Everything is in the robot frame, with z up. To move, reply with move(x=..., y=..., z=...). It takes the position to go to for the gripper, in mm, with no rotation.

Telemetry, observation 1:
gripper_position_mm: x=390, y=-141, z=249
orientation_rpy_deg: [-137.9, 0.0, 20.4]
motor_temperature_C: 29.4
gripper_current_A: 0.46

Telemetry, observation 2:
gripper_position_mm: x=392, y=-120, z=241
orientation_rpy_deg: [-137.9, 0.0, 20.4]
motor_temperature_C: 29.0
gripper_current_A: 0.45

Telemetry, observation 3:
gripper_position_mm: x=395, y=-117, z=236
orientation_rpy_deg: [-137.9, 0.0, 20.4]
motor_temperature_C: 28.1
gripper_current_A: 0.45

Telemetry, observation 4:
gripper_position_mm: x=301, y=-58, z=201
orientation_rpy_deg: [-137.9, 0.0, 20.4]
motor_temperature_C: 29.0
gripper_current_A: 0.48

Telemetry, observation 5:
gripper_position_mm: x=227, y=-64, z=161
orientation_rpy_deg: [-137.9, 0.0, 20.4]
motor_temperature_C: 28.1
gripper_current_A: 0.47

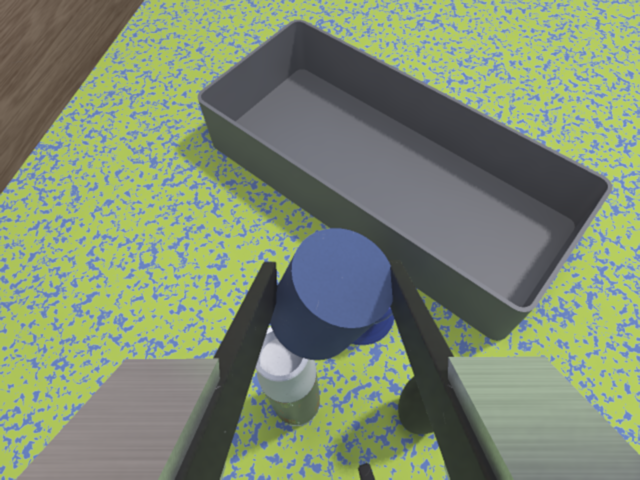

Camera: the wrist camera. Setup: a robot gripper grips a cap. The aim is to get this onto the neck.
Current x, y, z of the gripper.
x=227, y=-64, z=161
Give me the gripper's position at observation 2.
x=392, y=-120, z=241
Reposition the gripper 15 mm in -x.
move(x=212, y=-64, z=161)
